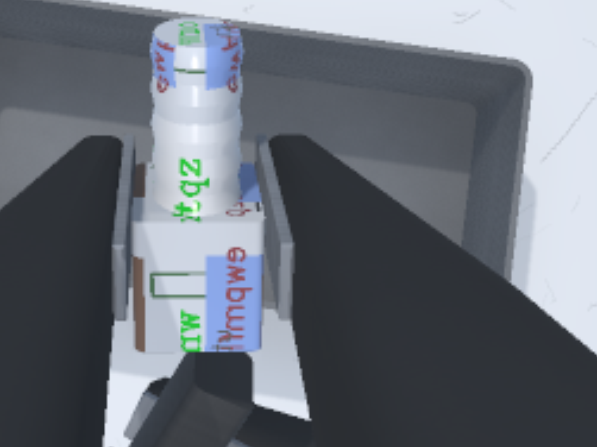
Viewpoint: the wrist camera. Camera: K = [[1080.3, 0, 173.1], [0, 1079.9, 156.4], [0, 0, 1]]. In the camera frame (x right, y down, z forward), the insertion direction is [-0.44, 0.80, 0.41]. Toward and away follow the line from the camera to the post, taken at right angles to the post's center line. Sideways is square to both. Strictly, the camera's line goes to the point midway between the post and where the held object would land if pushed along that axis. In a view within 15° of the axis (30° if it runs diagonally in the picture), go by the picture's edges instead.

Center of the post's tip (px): [224, 370]
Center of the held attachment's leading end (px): [196, 314]
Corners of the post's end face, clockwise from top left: [196, 330], [252, 355], [254, 413], [193, 386]
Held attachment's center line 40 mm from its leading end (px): [196, 58]
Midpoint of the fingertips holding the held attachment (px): [195, 164]
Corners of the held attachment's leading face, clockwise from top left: [138, 280], [250, 279], [262, 352], [134, 353]
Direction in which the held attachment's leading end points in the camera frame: [0.01, 0.94, 0.35]
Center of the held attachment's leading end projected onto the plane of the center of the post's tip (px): [171, 355]
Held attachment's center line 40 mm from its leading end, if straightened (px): [328, 96]
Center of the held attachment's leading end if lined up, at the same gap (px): [249, 330]
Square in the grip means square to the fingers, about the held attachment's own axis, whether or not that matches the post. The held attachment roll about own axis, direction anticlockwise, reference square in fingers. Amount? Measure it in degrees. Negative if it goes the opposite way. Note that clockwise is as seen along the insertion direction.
0.0
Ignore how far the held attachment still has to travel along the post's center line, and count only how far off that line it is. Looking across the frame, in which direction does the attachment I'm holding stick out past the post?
To the left.
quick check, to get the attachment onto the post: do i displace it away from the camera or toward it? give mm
away from the camera, 4.5 mm
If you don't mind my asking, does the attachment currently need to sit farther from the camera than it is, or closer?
farther
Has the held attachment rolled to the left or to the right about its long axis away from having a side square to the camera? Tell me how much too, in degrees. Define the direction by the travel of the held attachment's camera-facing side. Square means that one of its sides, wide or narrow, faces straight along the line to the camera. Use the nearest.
Right, 1.4°
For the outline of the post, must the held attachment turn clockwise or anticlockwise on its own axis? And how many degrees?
Clockwise, 2.0°
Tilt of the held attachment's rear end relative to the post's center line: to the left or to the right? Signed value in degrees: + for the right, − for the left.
-27.0
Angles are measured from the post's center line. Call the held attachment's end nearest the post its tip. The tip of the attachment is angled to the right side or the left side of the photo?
It is angled to the right side.
